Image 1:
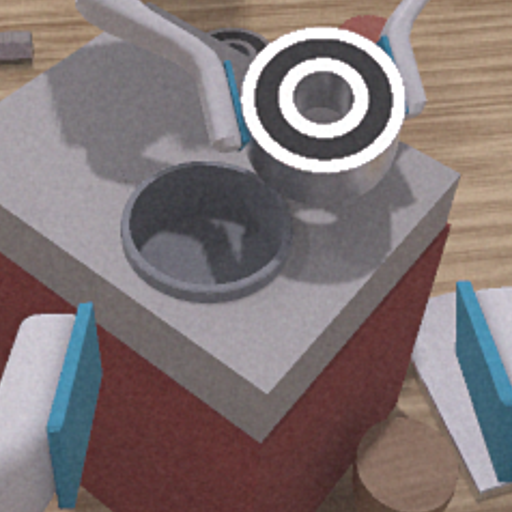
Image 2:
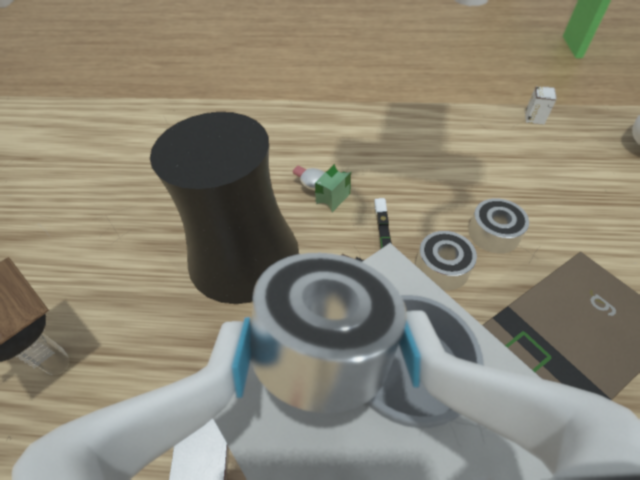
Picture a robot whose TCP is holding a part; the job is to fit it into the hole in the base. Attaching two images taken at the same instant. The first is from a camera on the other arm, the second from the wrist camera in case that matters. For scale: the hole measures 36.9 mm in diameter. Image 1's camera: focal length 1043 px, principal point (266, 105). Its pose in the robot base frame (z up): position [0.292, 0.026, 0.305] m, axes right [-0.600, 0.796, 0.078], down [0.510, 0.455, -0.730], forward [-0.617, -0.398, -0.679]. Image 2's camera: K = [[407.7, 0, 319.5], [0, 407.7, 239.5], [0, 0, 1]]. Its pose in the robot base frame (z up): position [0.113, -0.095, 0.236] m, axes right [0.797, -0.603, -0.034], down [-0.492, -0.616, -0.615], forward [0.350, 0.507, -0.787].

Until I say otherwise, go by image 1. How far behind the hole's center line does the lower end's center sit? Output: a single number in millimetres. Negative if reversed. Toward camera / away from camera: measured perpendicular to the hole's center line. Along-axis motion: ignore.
16
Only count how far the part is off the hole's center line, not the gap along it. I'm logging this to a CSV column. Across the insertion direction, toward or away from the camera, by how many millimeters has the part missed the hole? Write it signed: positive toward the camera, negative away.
-16
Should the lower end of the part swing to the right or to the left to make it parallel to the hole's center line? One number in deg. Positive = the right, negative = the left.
-3
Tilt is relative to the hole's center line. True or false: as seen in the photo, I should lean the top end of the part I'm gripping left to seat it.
False
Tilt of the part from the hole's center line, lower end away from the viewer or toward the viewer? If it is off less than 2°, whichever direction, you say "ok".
away
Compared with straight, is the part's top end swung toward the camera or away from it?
The top end is swung toward the camera.
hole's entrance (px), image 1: (207, 221)
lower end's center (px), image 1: (320, 133)
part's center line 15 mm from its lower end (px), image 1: (322, 103)
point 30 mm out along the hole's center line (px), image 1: (213, 131)
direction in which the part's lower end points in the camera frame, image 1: [0.01, 0.46, 0.89]
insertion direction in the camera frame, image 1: [-0.08, 0.73, 0.68]
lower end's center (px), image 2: (320, 349)
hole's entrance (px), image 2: (414, 352)
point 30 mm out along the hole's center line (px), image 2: (432, 304)
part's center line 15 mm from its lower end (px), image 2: (328, 307)
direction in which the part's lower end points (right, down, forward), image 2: [-0.14, 0.82, 0.56]
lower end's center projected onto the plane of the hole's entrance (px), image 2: (322, 373)
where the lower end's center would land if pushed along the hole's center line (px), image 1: (312, 185)
